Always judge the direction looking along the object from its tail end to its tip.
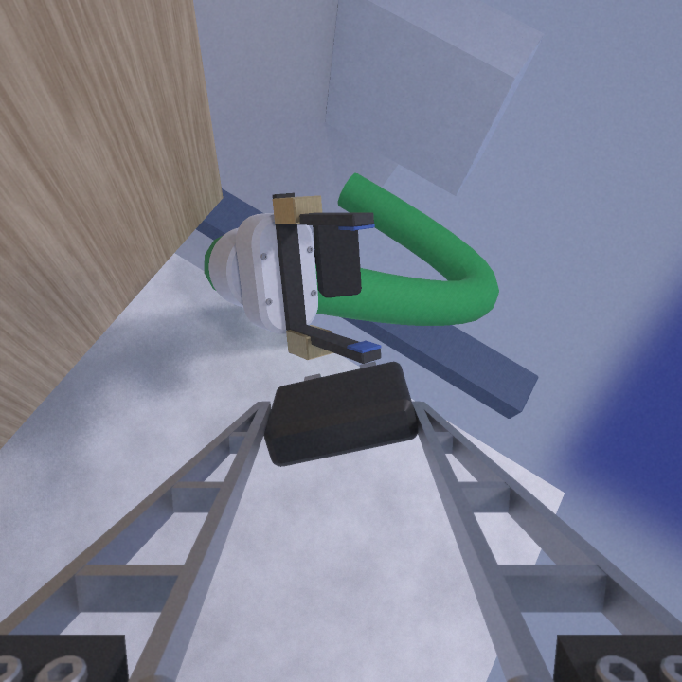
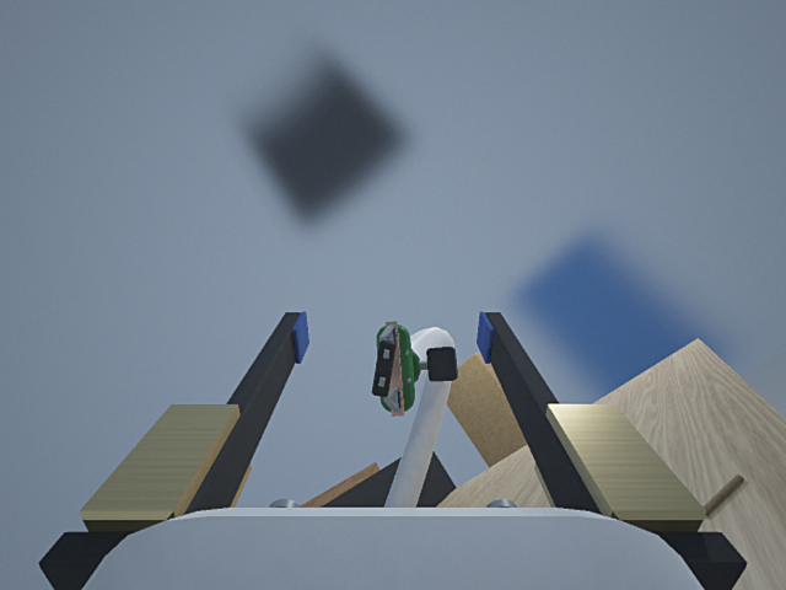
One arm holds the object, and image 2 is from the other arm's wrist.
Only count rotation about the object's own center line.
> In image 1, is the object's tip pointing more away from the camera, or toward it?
Away
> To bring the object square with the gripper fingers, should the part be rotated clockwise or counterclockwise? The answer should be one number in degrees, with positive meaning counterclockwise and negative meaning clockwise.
-13
